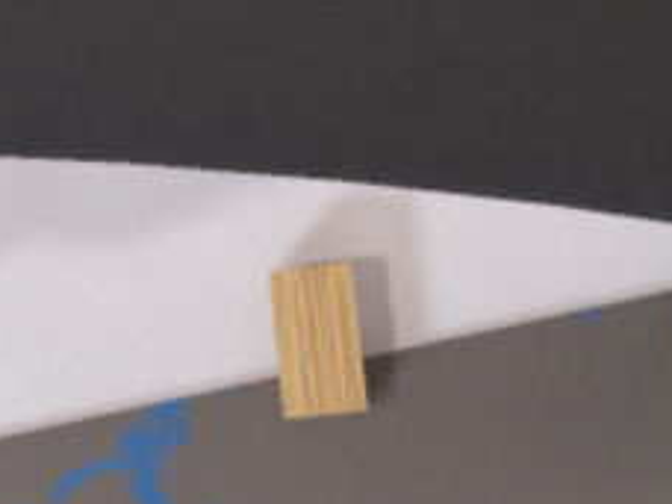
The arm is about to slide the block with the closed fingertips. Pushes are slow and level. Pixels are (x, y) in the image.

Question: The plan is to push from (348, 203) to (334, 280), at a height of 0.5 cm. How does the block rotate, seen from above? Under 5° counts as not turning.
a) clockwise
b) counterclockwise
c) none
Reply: c
